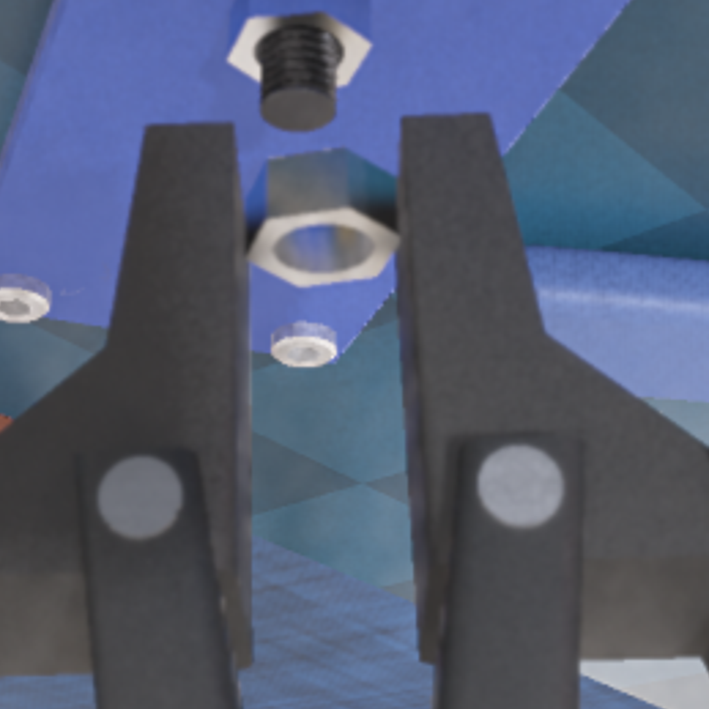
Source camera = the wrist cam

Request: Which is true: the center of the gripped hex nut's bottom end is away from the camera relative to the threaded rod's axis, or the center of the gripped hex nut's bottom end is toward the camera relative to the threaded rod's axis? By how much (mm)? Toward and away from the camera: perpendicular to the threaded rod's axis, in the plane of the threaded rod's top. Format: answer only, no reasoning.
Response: toward, 3.0 mm
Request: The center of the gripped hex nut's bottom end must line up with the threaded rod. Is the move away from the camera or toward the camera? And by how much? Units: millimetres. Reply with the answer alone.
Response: away, 3.0 mm
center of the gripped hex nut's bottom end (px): [321, 185]
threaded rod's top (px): [298, 112]
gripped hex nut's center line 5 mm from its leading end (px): [323, 247]
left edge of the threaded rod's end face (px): [258, 112]
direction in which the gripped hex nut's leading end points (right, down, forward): [-0.01, -0.85, 0.53]
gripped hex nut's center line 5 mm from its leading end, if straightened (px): [321, 248]
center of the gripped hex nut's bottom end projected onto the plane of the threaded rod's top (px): [322, 89]
